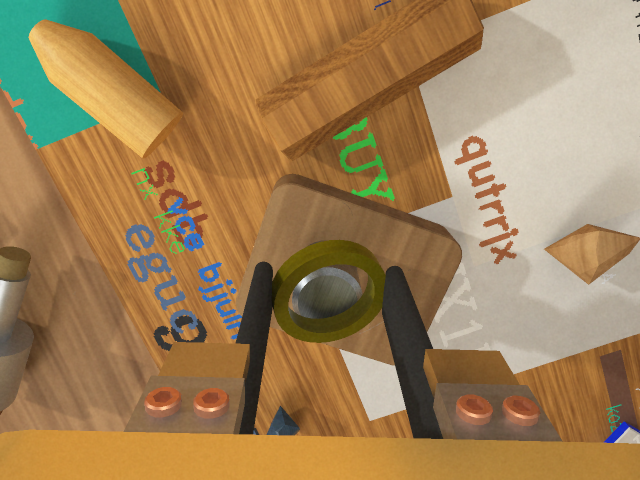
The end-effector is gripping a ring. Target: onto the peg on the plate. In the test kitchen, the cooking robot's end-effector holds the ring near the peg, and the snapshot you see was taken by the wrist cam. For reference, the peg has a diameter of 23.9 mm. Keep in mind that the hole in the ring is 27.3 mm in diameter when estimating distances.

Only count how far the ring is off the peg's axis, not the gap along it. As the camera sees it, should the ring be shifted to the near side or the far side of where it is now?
the far side
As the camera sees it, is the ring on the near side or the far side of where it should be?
the near side
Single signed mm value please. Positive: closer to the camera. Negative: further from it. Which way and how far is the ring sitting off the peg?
9
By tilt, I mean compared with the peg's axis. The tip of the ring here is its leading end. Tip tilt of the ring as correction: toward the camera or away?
As correction, the tip should be tilted 18° away from the camera.
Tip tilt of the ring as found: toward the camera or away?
As found, the tip is tilted 18° toward the camera.
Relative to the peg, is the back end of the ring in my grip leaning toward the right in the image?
Yes
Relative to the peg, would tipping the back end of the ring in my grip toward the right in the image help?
No
